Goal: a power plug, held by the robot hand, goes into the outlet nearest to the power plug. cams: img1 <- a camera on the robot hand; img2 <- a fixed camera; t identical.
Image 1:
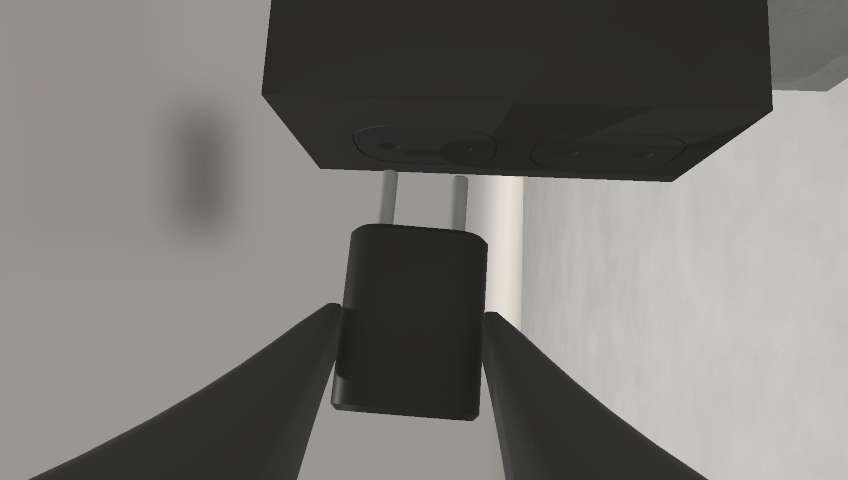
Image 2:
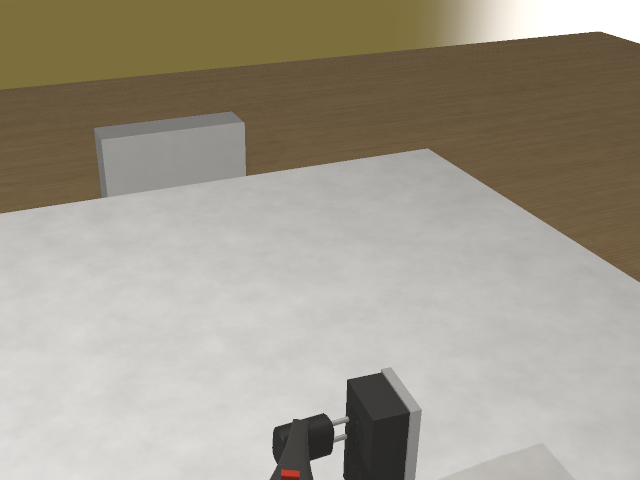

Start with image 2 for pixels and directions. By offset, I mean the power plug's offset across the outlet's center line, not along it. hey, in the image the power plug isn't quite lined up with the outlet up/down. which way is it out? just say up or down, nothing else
up
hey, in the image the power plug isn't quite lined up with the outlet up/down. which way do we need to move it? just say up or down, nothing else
down
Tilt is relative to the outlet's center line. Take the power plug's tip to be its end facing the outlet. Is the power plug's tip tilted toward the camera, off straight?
No.
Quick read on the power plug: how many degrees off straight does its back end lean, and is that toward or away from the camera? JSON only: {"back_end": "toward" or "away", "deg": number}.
{"back_end": "toward", "deg": 6}
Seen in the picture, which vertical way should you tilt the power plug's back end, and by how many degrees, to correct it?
Up, 4°
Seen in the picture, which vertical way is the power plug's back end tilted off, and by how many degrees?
Down, 4°
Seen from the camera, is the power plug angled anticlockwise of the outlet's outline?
No
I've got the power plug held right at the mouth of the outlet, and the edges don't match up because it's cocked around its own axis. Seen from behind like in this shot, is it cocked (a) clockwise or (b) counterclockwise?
a
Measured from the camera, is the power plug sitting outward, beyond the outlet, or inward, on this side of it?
Outward
